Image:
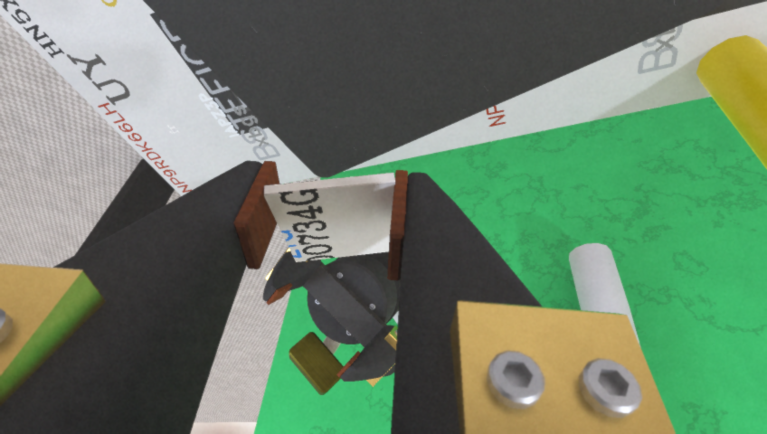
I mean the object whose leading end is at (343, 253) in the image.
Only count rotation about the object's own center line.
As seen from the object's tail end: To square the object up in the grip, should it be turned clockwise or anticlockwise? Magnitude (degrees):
clockwise, 12°
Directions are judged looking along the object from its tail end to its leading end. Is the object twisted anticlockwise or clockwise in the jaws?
anticlockwise
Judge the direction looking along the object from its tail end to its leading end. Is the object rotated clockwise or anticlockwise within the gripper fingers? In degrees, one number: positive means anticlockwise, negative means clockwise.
12
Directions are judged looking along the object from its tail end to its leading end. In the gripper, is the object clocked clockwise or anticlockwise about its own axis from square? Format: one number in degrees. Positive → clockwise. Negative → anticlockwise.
-12
